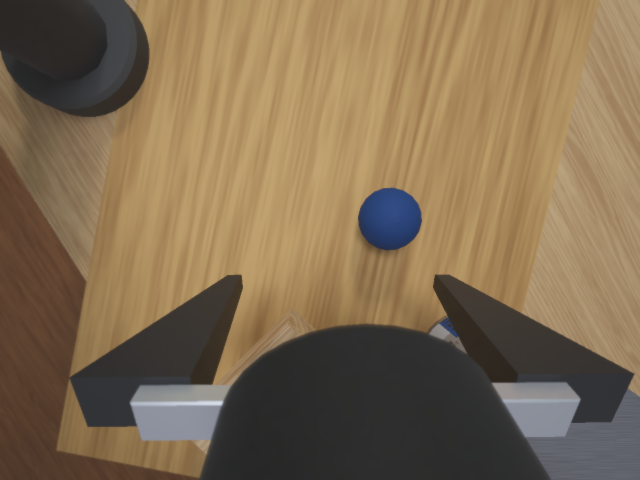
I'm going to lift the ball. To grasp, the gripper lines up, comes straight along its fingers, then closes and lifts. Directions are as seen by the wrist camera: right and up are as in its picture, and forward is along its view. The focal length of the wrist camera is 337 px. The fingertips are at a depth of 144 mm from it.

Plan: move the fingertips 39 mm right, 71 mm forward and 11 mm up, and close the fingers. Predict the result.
The fingers miss it, and close on air.

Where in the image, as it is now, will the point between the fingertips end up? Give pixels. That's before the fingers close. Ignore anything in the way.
(393, 250)
